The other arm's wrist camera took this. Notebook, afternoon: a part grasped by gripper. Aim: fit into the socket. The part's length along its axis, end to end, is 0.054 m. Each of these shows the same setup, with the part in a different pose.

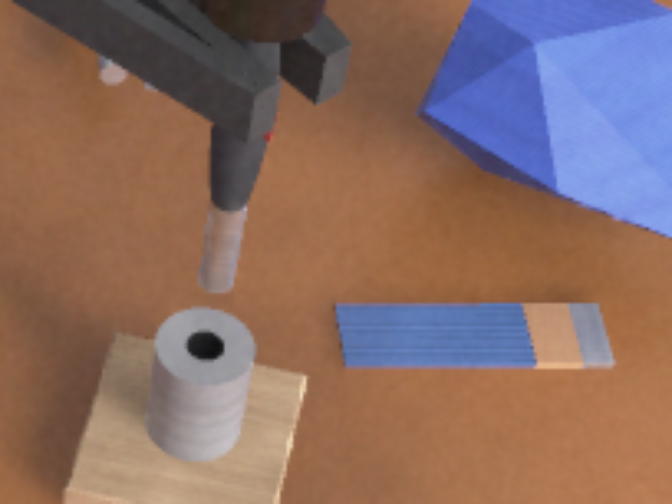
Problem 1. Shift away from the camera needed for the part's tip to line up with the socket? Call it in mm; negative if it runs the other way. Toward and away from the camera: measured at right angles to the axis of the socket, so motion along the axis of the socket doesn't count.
0.0

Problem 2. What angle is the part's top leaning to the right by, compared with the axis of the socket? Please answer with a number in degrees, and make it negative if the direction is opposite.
0
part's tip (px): (215, 281)
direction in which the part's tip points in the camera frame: [-0.01, 0.64, 0.77]

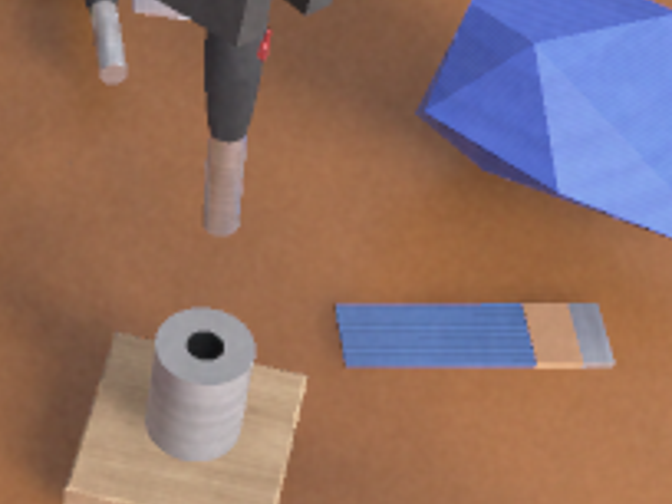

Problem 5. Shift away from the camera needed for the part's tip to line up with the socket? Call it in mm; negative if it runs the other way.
-1.2

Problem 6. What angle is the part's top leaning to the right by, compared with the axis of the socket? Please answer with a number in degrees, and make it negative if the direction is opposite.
-3
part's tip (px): (220, 224)
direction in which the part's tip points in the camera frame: [0.04, 0.70, 0.72]

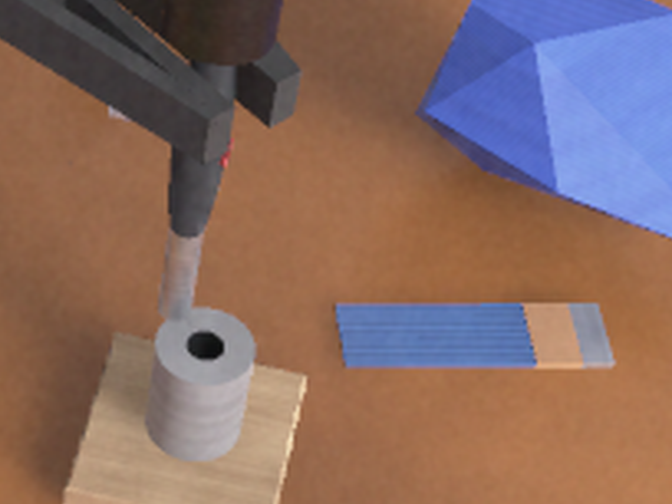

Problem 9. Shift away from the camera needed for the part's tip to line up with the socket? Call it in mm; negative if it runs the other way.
-4.2

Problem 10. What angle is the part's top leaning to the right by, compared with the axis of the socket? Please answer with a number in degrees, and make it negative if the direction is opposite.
1
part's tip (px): (173, 309)
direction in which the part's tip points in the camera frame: [-0.03, 0.70, 0.72]

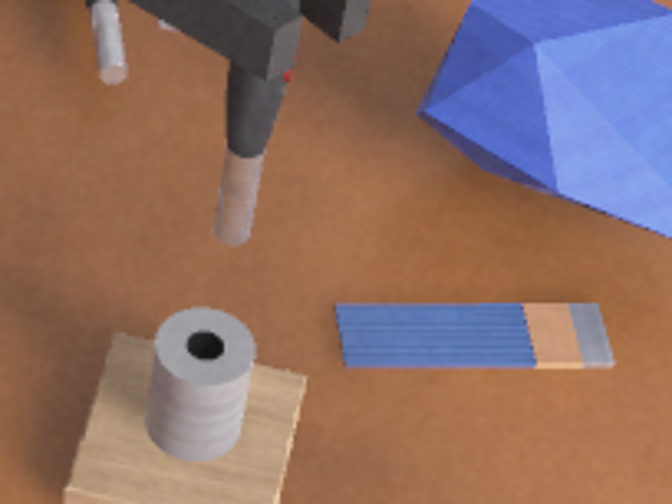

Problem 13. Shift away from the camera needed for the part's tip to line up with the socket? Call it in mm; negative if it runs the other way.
0.8

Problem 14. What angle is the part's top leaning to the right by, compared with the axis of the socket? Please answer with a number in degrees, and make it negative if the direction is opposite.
0
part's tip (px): (231, 232)
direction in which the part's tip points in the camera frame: [-0.01, 0.64, 0.77]

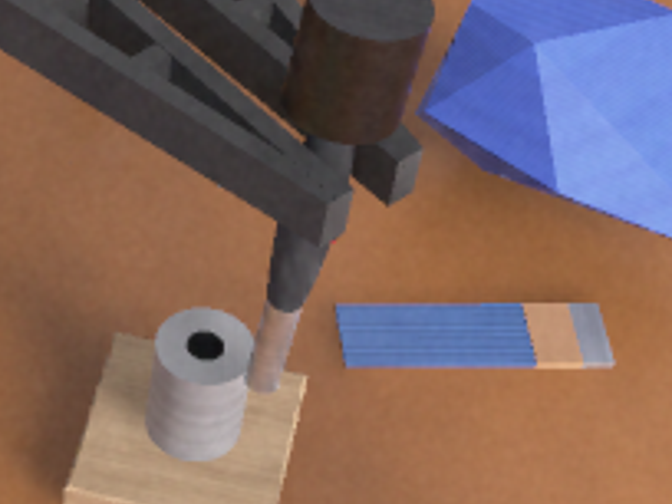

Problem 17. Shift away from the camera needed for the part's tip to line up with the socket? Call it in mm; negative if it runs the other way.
5.5

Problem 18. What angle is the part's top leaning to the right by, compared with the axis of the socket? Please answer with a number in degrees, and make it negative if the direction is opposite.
3
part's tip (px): (261, 381)
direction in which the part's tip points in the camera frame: [-0.08, 0.69, 0.72]

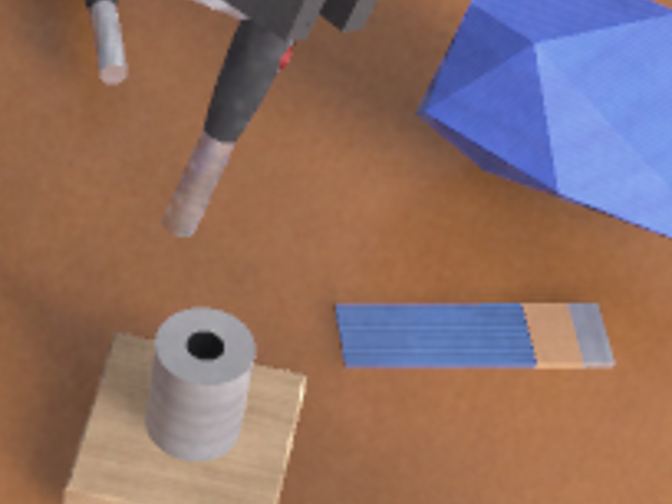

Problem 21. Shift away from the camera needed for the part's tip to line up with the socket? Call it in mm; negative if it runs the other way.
-7.7

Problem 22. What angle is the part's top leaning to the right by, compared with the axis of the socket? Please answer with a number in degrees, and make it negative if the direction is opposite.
14
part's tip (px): (177, 227)
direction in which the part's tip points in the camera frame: [-0.29, 0.75, 0.59]

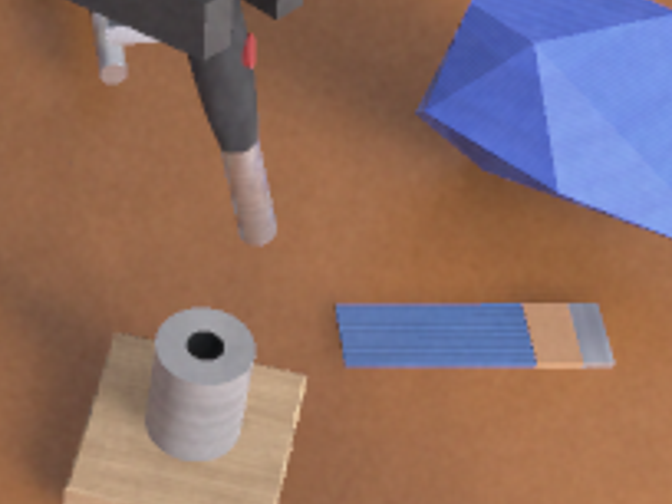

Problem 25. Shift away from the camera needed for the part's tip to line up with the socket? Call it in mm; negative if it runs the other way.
3.5

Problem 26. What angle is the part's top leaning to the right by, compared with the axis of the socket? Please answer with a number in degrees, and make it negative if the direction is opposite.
-16
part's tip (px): (258, 232)
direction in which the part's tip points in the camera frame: [0.26, 0.66, 0.70]

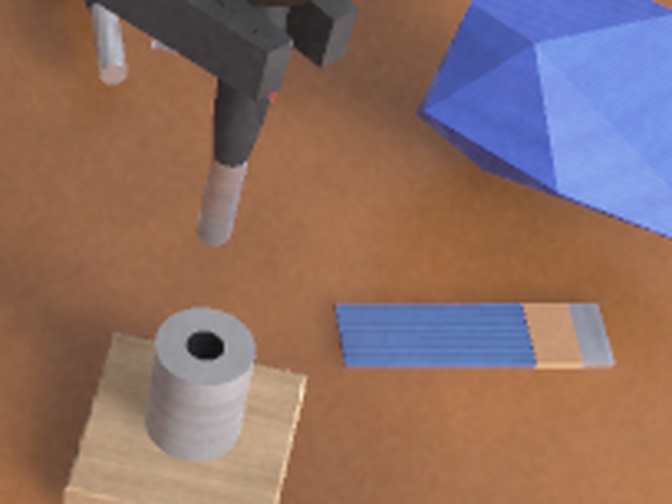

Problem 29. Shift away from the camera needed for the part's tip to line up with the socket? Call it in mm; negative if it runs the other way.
-9.1

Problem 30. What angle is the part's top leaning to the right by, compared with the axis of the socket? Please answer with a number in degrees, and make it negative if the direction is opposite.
2
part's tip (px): (213, 232)
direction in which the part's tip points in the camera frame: [-0.04, 0.61, 0.79]
